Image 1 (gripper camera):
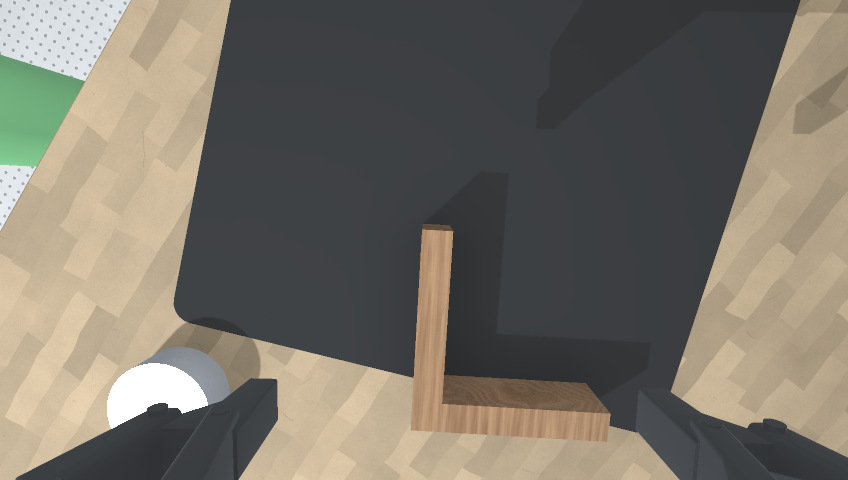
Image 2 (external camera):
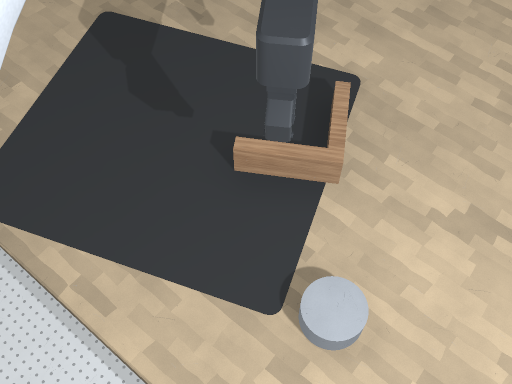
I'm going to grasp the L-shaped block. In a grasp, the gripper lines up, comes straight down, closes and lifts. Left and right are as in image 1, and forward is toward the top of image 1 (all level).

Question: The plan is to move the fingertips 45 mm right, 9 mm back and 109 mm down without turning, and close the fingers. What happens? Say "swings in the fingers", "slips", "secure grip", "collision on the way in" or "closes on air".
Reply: collision on the way in
